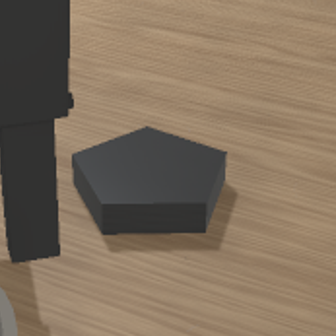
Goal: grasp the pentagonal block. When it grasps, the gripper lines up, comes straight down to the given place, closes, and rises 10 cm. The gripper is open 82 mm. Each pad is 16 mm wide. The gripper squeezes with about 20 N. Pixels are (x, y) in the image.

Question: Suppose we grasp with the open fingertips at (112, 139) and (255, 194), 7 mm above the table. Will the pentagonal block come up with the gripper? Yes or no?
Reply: Yes
